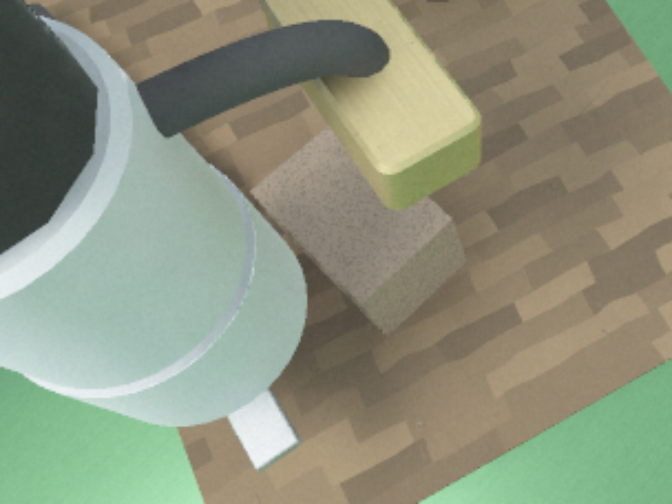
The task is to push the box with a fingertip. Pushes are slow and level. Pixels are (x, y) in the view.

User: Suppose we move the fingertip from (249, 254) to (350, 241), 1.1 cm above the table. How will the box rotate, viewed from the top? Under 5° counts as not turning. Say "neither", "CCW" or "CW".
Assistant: CW
